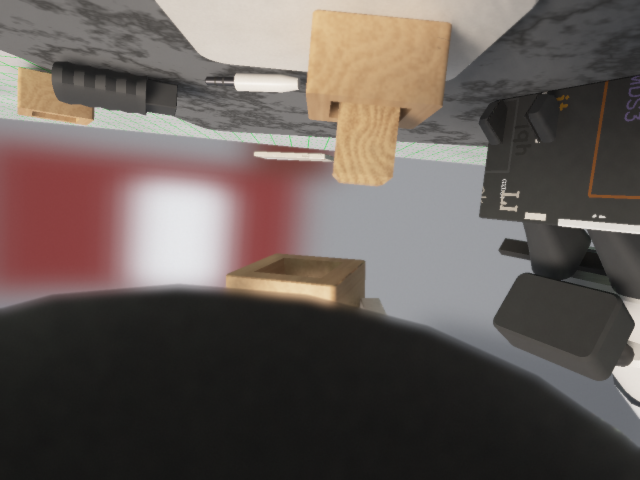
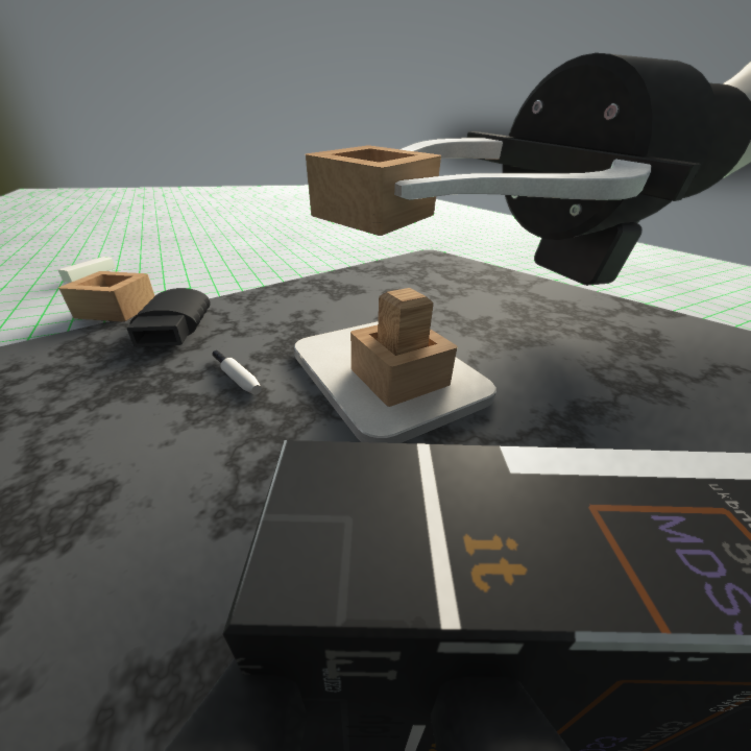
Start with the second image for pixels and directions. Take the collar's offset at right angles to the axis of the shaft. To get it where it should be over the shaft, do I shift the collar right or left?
right
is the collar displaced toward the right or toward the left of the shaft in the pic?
toward the left
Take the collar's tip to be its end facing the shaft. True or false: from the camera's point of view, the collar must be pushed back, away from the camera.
False
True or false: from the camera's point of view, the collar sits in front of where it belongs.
False
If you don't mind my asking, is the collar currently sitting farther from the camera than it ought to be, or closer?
farther
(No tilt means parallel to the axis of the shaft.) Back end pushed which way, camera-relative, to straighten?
Away from the camera.
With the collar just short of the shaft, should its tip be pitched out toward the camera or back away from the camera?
Out toward the camera
